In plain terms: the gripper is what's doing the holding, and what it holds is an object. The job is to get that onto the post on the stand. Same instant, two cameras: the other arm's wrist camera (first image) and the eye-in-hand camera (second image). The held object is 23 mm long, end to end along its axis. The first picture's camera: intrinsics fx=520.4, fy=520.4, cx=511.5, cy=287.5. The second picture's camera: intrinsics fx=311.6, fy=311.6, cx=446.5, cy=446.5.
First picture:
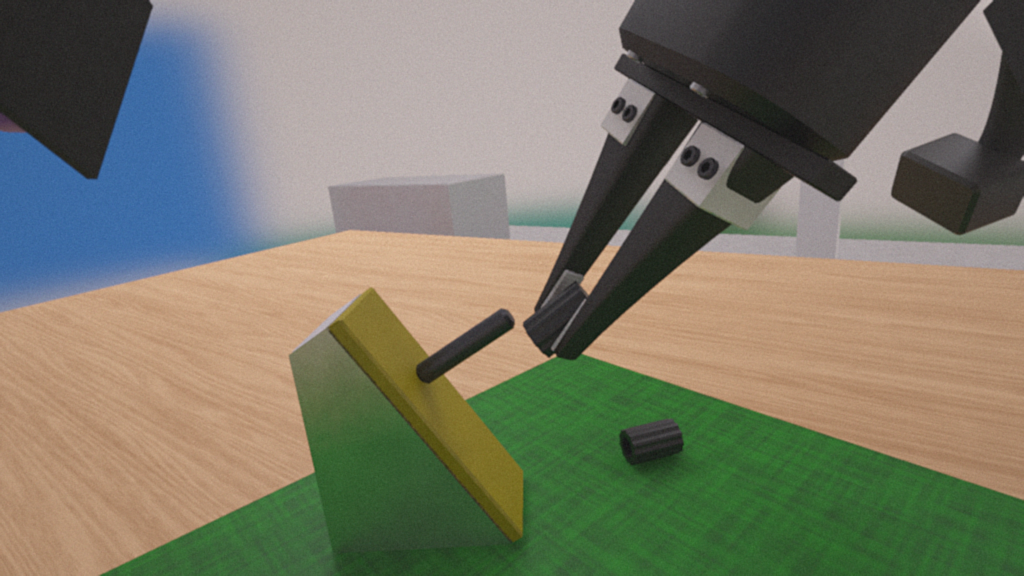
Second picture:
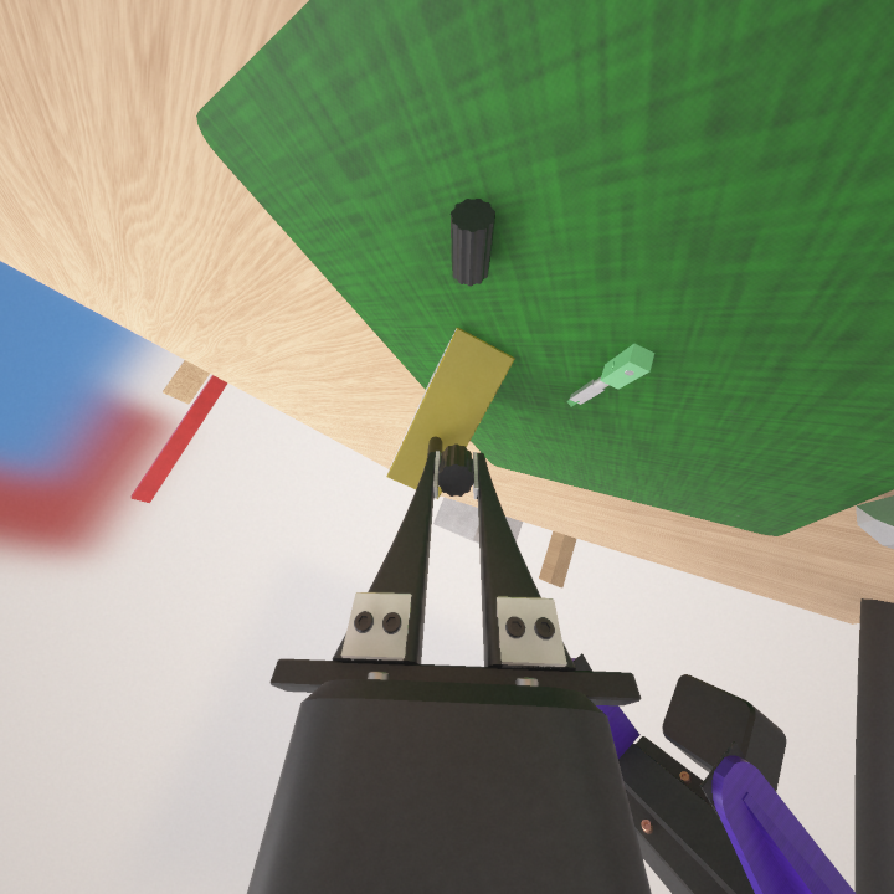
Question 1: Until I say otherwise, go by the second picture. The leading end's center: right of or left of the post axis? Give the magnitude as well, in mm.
Right, 11.3 mm
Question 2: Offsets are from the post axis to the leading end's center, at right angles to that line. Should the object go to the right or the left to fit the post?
It should go to the left.
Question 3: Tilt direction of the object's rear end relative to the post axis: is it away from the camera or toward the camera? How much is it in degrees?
Away, 3°
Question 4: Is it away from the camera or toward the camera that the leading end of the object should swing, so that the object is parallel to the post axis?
Away
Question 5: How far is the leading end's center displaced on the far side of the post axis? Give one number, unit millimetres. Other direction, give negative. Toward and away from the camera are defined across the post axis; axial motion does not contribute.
-5.7
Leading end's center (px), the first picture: x=536, y=339
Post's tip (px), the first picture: x=510, y=315
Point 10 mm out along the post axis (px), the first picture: x=533, y=300
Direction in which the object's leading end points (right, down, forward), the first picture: [-0.77, 0.62, 0.17]
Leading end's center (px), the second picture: x=456, y=458
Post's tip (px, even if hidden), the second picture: x=434, y=467
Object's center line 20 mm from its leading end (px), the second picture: x=455, y=477
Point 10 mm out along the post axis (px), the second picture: x=433, y=474
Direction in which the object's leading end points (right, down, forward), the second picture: [0.05, -0.37, 0.93]
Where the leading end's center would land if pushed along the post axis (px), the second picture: x=456, y=455
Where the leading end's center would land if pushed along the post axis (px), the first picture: x=527, y=345
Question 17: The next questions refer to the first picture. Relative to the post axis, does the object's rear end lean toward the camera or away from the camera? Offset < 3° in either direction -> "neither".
neither
